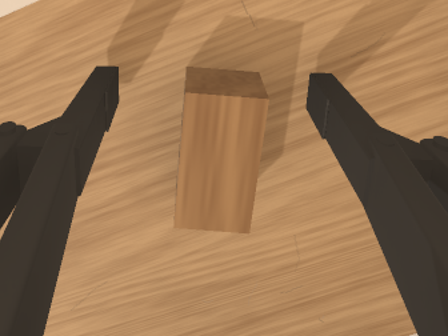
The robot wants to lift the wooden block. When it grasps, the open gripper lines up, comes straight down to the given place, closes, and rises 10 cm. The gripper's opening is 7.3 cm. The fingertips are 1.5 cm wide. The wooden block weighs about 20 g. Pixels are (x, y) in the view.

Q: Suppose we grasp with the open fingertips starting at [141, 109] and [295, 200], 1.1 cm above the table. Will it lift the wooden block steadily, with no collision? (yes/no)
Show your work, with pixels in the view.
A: Way in: clear.
The fingers overlap it by 0.9 cm from their tips.
Width at the pads: 4.0 cm
Once gripped, the pads press on it about 5° from head-on.
Weight: about 20 g
Center of mass: [217, 148], 0.2 cm horizontally from the middle of where it's gripped
The pads can hold that.
Answer: yes
